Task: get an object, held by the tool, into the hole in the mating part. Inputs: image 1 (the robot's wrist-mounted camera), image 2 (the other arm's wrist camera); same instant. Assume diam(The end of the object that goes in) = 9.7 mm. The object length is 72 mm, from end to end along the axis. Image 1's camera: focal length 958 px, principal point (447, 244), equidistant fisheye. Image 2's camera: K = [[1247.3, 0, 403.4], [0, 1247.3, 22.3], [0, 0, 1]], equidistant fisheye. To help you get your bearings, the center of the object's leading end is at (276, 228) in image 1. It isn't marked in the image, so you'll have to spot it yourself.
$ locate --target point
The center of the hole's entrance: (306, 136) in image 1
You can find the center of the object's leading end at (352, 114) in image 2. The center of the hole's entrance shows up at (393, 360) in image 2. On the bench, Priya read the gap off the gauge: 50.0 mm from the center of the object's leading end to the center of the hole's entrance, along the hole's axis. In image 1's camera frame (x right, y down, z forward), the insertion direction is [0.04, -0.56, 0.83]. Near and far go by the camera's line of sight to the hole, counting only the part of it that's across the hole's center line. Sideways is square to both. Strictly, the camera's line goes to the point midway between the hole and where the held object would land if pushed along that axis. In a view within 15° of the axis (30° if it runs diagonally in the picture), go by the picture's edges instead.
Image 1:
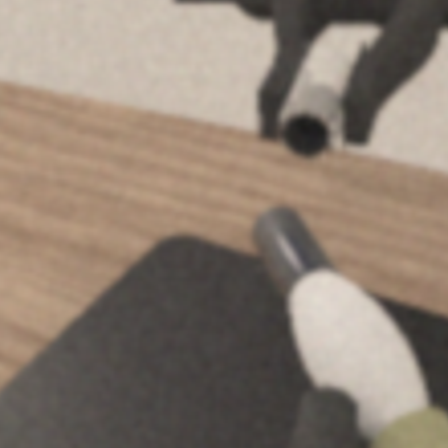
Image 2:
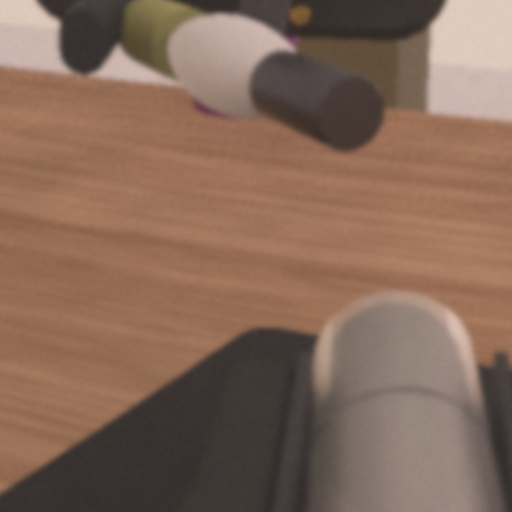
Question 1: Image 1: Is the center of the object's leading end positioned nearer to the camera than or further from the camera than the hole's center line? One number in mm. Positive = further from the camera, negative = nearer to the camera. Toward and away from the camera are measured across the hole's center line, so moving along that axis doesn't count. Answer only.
-9.2
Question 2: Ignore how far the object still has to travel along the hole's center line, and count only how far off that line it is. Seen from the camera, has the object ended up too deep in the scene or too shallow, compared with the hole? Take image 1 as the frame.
Too shallow
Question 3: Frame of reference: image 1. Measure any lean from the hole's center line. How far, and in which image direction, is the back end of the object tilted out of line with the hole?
28° to the right
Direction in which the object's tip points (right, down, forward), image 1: [-0.46, -0.54, 0.71]
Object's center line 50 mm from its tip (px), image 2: (196, 50)
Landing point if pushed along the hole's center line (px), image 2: (352, 270)
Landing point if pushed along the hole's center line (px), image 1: (319, 102)
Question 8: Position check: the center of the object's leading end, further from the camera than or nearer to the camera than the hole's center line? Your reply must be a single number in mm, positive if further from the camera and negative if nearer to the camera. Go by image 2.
-8.6
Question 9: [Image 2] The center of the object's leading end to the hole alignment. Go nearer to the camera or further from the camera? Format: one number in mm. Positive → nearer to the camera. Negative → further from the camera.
-8.6
